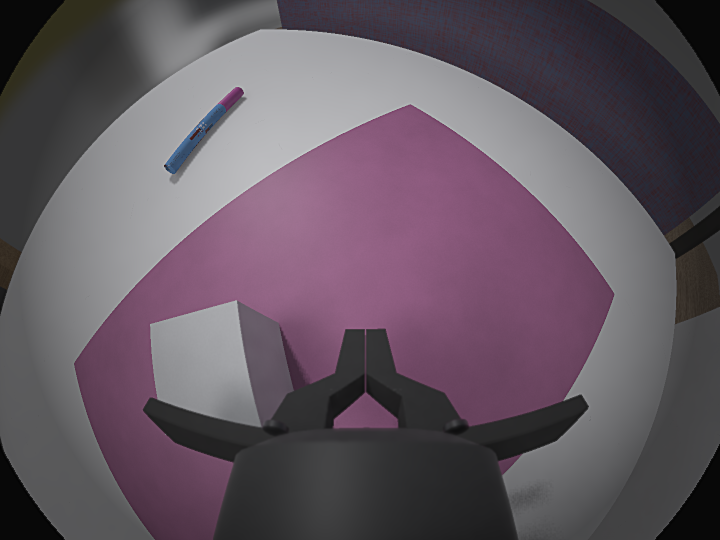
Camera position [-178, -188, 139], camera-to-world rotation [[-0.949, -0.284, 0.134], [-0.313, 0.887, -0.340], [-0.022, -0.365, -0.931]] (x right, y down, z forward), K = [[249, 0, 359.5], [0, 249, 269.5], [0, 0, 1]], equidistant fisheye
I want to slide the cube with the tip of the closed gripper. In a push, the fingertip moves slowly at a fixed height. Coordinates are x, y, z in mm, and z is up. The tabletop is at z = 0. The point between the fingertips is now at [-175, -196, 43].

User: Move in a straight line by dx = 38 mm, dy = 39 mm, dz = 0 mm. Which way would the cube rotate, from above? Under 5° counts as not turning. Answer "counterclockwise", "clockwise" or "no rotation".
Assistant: clockwise

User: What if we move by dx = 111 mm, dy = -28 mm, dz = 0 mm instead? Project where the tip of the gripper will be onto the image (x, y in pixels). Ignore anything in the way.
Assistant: [192, 217]

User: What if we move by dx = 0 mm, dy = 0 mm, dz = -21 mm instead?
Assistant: [365, 343]

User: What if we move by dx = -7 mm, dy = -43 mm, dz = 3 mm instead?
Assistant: [411, 245]

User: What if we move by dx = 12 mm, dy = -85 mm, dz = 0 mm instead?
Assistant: [393, 170]

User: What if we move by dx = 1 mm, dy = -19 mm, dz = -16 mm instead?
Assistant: [375, 303]

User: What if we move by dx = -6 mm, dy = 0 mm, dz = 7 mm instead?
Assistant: [381, 342]

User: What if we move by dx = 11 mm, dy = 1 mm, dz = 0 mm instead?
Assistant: [337, 332]
